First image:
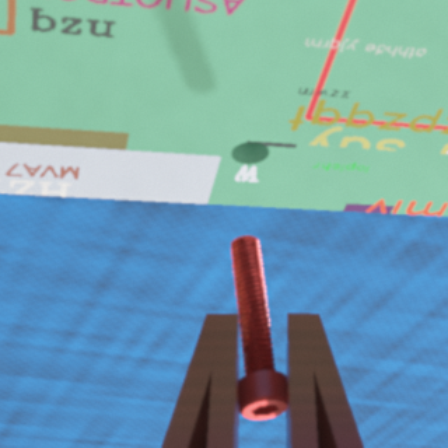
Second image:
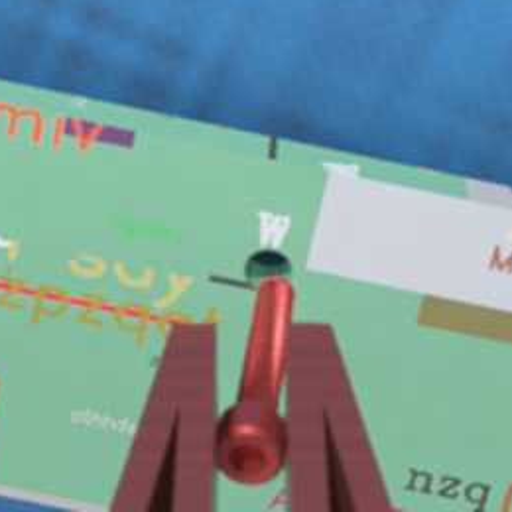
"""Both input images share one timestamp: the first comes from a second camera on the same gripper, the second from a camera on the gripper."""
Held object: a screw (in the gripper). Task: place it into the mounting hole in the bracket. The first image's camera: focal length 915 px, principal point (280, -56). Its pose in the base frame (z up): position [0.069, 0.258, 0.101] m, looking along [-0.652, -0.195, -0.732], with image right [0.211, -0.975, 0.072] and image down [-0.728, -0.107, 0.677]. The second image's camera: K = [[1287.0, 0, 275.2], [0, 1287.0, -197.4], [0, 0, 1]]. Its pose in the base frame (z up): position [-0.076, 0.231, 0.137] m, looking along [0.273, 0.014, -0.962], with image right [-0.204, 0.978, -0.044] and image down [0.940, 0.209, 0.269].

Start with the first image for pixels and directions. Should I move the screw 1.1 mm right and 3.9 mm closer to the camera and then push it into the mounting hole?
No. Tilt the screw's rear end 3.9° left, pivoting on its leading end. Then make that move, and guide it straight in.
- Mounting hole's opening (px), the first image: (250, 153)
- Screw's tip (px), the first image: (244, 242)
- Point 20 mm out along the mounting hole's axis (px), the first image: (261, 340)
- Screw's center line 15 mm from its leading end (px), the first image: (262, 392)
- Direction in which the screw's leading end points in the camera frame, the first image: [-0.14, -0.66, 0.73]
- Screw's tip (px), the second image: (276, 292)
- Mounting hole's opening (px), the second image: (268, 270)
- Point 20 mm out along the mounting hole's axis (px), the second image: (253, 454)
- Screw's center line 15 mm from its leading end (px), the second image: (250, 441)
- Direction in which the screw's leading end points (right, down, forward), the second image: [0.11, -0.28, 0.95]
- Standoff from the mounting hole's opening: 8.0 mm
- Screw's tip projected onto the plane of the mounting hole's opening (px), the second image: (280, 229)
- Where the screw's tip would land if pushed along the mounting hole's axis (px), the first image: (241, 174)
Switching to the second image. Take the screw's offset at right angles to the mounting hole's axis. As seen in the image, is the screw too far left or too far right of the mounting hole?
Too far right
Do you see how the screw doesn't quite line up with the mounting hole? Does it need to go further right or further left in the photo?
It needs to go further left.
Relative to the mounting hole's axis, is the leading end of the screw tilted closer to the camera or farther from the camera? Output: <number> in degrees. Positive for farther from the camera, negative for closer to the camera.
-0.9
